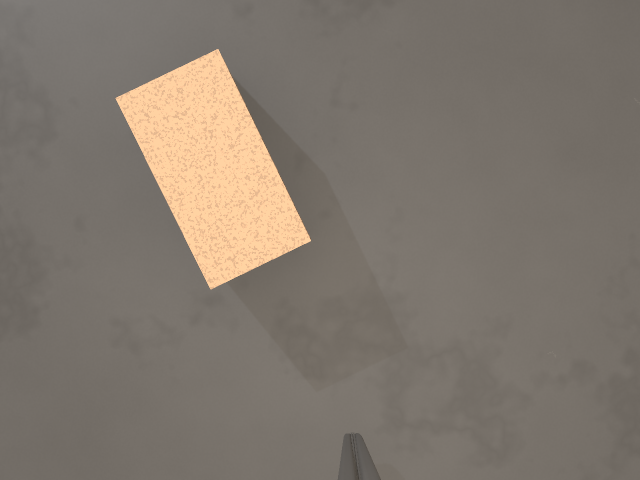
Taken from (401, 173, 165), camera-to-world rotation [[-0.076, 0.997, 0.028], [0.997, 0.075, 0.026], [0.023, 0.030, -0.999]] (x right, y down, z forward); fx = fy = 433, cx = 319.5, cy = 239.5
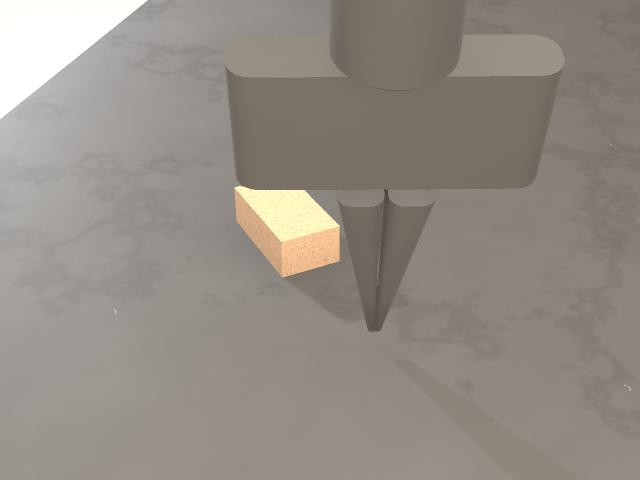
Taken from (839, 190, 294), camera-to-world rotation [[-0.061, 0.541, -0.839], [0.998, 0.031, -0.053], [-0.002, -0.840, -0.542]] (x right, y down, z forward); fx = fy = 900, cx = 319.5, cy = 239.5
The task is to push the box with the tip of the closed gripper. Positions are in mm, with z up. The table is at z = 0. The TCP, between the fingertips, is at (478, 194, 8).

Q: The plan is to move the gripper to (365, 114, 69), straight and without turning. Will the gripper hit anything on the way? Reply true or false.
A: false

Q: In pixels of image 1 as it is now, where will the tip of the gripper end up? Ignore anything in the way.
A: (51, 37)

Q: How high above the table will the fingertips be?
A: 69 mm
